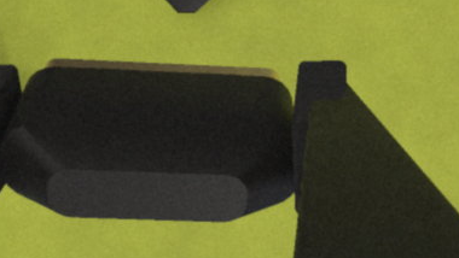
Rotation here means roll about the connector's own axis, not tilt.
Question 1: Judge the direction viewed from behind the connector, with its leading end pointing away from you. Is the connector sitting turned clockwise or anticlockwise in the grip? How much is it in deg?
clockwise, 7°
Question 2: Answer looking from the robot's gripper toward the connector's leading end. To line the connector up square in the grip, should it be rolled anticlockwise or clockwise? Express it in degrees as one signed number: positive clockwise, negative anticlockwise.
-7
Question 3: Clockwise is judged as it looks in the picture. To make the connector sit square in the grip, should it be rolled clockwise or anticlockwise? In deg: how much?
anticlockwise, 7°
